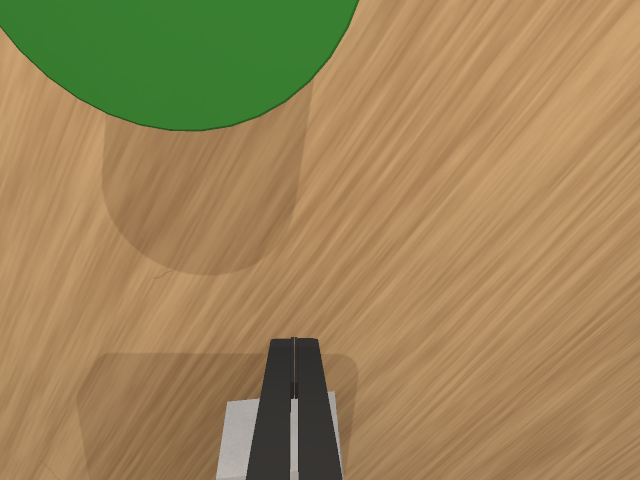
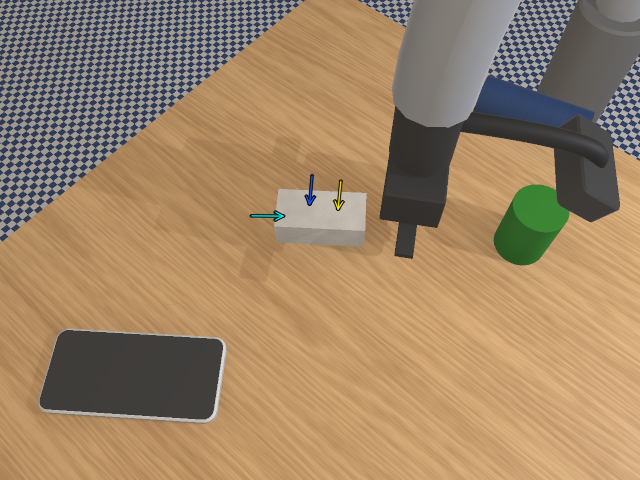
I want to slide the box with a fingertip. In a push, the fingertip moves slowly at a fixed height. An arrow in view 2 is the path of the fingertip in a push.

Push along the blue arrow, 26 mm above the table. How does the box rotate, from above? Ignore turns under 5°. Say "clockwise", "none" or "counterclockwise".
counterclockwise
